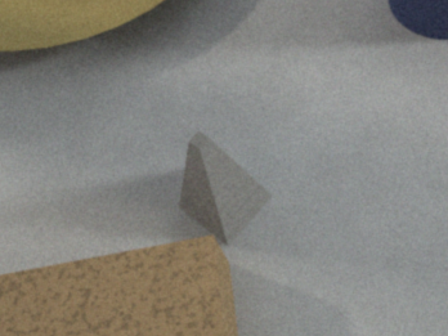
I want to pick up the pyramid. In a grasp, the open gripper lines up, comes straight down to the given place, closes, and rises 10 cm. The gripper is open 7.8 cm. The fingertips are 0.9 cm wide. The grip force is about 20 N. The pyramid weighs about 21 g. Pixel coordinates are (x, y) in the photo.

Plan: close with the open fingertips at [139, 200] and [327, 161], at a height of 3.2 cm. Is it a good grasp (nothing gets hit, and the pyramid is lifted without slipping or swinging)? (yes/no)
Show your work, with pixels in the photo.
Way in: clear.
The fingers overlap it by 2.6 cm from their tips.
They meet a corner or a slope.
That's too steep for friction to hold.
Answer: no
